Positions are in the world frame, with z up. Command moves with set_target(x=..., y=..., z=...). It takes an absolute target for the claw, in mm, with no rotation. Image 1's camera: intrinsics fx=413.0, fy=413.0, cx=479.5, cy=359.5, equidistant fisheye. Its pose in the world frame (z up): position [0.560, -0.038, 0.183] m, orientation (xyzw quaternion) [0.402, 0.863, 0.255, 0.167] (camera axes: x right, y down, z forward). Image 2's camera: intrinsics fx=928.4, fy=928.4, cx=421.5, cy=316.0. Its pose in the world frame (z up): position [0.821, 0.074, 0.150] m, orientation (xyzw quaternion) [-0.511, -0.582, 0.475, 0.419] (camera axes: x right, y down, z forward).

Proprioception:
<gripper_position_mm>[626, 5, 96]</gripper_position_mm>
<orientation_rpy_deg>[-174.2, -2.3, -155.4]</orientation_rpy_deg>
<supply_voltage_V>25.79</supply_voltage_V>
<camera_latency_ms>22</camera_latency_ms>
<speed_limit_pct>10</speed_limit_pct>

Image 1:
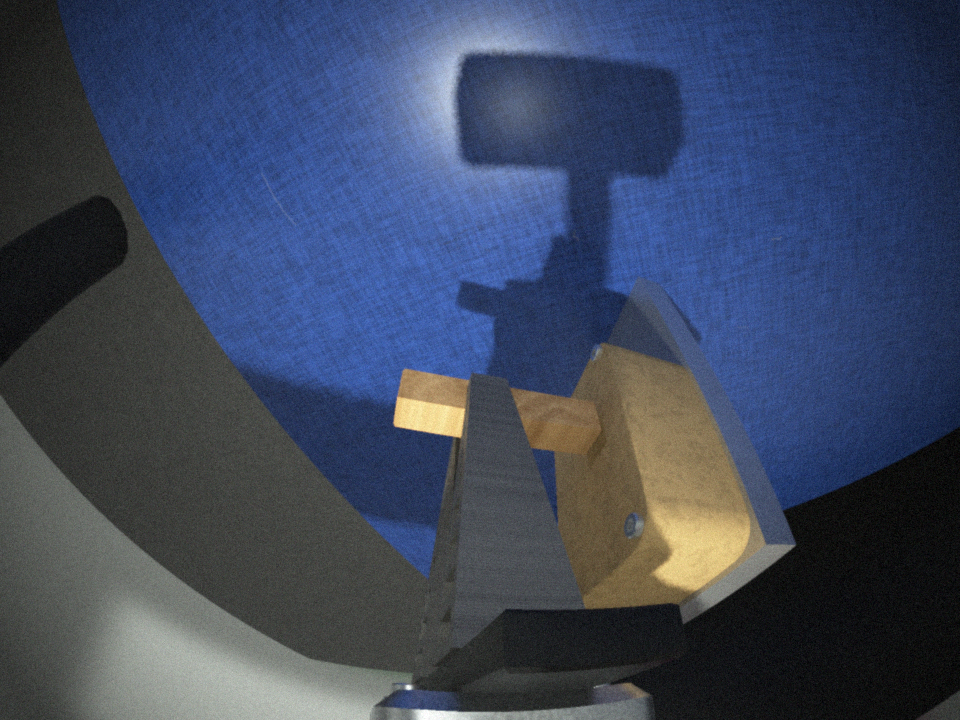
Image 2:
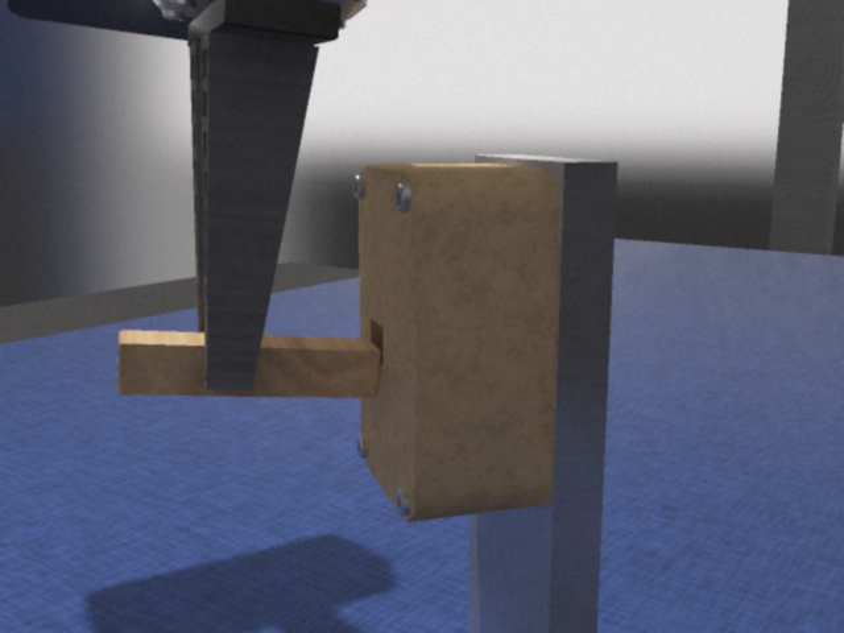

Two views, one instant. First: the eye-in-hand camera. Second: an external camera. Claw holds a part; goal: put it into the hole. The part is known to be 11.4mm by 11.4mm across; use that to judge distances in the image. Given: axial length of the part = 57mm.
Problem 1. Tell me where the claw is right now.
[626, 5, 96]
